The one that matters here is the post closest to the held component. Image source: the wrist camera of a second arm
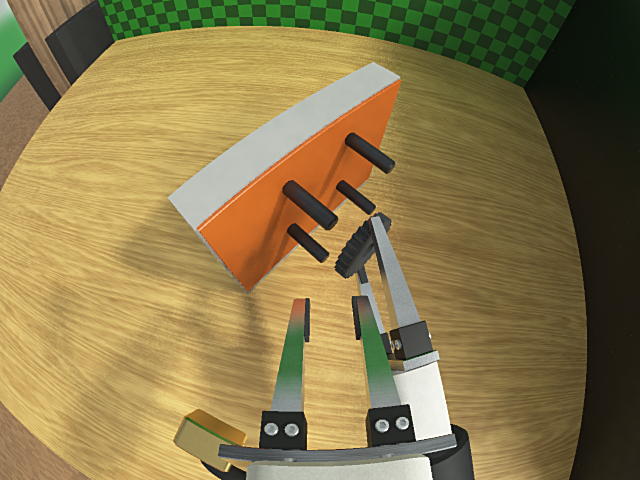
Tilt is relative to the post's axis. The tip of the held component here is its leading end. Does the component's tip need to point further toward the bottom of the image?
No

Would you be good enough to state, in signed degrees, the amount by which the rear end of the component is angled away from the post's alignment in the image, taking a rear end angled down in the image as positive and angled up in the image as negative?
-2.0°

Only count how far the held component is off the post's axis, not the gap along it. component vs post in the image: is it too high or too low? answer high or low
high

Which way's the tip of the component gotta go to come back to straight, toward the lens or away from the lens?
Toward

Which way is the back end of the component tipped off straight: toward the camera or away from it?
The back end is tipped toward the camera.
